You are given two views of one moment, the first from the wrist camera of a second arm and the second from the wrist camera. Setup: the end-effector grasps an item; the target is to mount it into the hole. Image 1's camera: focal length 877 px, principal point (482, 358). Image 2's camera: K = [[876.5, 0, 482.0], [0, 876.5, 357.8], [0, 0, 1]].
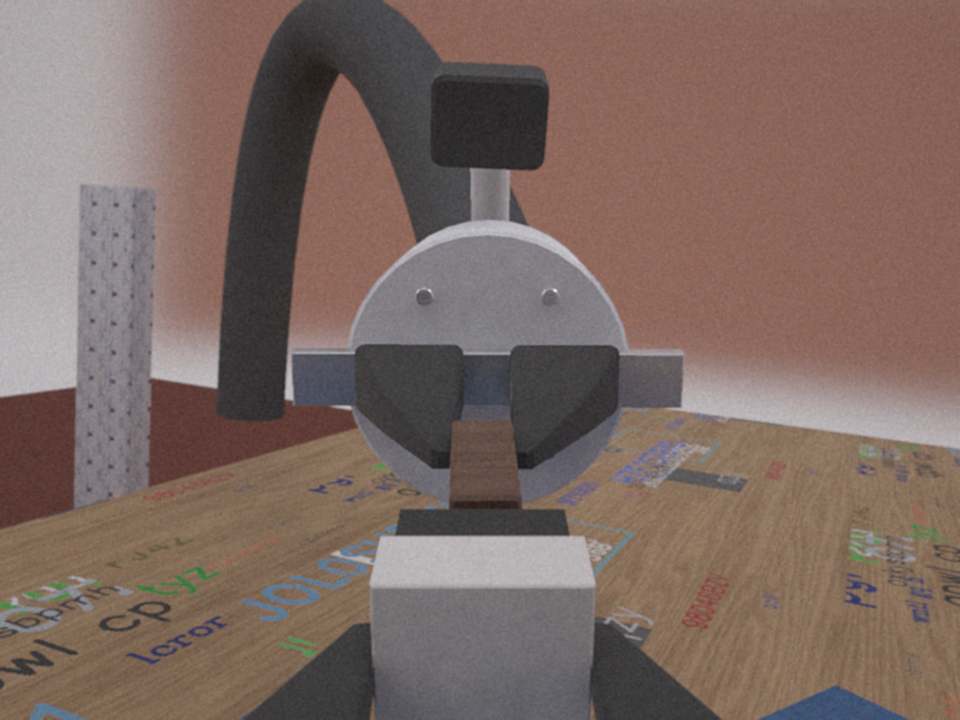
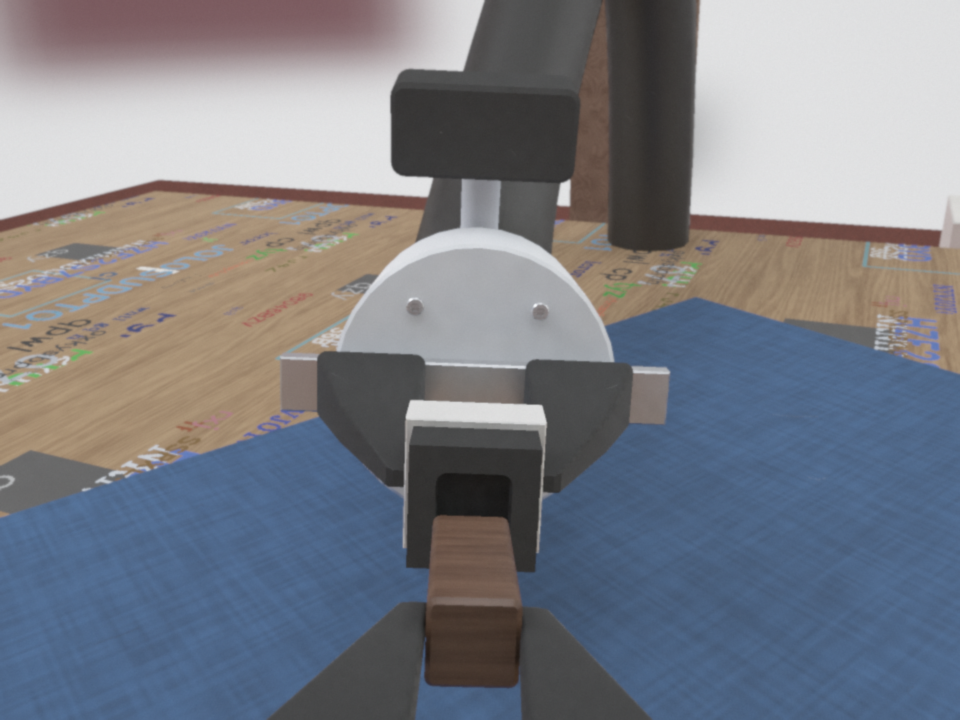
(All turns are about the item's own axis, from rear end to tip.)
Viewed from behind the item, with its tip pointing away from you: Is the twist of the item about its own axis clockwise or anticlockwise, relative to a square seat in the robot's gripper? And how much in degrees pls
anticlockwise, 0.2°
